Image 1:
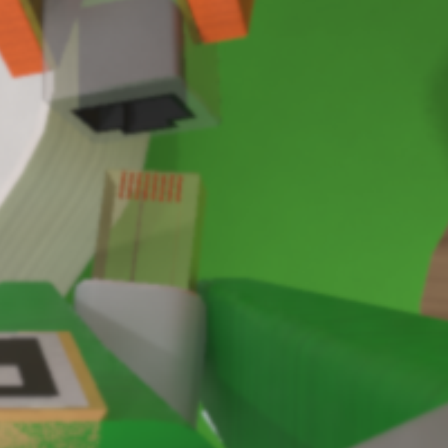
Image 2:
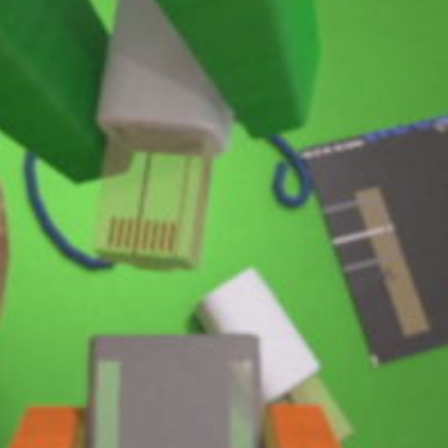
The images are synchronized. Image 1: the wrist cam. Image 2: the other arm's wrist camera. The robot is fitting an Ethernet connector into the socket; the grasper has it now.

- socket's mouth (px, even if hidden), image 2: (174, 348)
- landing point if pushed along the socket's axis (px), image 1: (154, 105)

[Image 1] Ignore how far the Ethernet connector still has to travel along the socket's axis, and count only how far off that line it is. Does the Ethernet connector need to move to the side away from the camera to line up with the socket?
Yes

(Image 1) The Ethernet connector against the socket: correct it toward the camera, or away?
away
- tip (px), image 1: (157, 178)
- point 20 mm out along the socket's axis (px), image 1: (137, 262)
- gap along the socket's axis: 9.9 mm
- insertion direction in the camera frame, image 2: [0.01, 0.95, -0.32]

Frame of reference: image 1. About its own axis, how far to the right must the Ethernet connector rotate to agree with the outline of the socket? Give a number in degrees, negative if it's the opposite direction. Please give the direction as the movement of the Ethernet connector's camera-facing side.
-11

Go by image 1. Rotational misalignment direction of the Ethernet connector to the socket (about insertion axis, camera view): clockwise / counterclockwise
clockwise
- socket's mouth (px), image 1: (133, 113)
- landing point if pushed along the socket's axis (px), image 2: (143, 345)

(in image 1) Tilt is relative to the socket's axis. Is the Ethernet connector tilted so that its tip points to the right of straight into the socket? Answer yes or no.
yes

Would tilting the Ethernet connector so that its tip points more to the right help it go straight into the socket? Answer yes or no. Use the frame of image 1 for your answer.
no
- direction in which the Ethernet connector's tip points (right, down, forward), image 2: [-0.13, 0.95, -0.29]
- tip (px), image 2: (144, 260)

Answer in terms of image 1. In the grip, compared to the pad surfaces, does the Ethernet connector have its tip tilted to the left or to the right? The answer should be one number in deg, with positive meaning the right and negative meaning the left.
11
